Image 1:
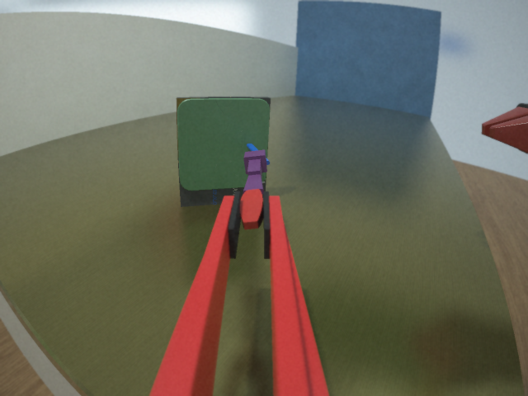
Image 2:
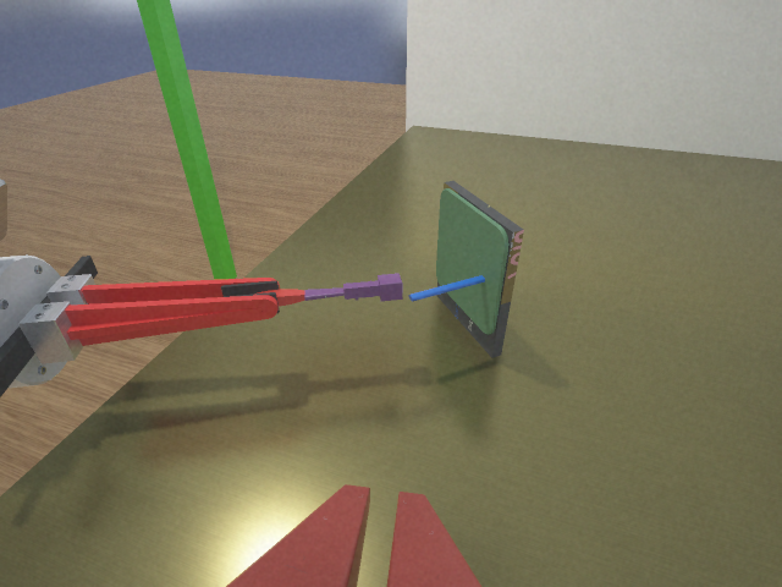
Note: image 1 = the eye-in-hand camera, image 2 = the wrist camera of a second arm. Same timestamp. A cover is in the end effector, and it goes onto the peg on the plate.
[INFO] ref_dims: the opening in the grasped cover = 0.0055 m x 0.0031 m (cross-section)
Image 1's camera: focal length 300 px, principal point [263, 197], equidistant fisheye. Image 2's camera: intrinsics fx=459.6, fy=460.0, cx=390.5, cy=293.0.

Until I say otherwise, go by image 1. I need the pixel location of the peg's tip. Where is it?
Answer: [266, 162]

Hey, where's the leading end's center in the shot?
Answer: [255, 158]

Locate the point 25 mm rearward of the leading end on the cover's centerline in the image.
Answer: [254, 171]

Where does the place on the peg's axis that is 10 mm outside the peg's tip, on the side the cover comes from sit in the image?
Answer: [270, 167]

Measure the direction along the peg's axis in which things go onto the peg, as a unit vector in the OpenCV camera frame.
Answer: [-0.27, -0.40, 0.87]

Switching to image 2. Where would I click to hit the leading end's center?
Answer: [400, 286]

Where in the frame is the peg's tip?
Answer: [410, 298]

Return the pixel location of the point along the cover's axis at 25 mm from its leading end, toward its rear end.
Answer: [358, 290]

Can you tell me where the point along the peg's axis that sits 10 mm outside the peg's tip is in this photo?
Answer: [395, 302]

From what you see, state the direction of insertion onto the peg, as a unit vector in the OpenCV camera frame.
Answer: [0.92, -0.24, 0.32]

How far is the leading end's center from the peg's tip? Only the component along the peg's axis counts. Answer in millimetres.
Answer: 2.5 mm

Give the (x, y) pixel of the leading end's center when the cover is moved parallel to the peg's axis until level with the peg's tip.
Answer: [404, 285]

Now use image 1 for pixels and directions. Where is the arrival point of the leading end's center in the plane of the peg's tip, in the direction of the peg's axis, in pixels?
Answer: [254, 157]

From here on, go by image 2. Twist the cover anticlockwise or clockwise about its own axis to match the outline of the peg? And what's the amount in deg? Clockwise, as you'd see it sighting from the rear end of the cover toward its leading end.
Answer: 9° clockwise

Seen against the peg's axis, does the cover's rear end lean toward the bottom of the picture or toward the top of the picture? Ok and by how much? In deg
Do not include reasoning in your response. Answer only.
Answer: 9° up

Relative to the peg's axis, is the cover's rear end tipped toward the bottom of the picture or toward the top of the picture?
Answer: Up

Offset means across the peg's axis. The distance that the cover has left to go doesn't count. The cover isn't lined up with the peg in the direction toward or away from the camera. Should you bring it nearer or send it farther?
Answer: Nearer

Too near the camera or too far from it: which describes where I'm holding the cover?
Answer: Too far from it.

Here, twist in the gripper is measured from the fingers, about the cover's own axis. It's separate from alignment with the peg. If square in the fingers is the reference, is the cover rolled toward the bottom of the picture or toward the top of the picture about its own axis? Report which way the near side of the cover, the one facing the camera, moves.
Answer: Up

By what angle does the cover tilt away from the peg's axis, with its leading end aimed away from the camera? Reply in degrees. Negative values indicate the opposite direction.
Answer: -13

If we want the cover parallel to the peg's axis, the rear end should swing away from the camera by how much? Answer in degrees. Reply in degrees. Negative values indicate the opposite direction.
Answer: -13
